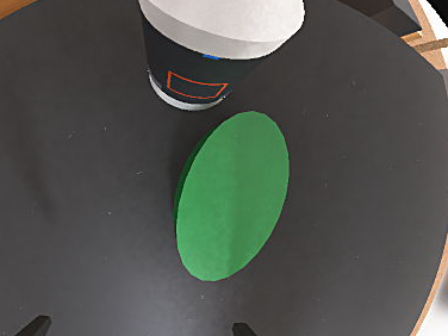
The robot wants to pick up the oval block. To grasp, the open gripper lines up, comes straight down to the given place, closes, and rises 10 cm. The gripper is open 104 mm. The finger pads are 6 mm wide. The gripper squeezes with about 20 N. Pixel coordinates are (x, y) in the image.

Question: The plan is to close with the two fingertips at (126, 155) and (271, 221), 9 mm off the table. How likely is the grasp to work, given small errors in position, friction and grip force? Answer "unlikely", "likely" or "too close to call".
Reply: likely
